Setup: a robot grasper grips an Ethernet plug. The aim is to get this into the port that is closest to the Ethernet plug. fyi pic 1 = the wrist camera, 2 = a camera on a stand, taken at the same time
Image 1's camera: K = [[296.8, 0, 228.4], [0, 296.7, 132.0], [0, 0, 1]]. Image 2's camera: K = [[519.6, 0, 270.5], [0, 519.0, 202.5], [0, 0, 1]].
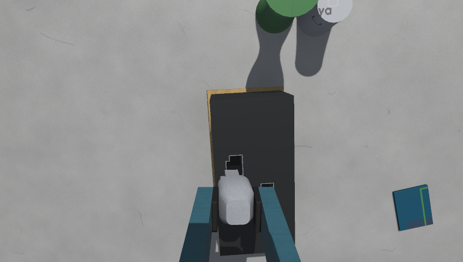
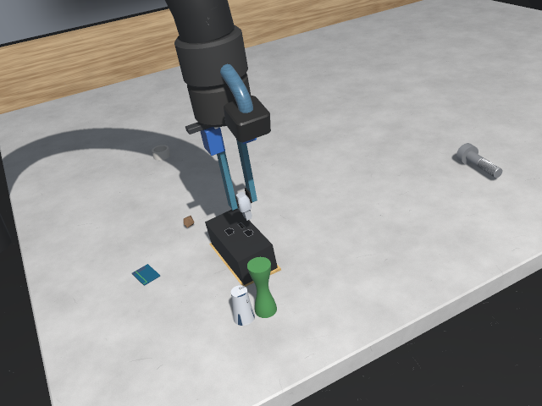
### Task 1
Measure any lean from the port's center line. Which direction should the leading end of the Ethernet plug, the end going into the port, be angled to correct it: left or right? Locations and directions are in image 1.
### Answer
right
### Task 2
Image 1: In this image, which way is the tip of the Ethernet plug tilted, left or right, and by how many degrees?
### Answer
Left, 2.4 degrees
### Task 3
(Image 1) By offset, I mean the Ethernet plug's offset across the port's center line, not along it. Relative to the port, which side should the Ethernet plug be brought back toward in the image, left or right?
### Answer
Right
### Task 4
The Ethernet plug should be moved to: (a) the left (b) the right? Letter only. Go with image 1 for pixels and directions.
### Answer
b
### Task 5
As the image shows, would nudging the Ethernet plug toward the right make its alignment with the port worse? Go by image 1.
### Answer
No
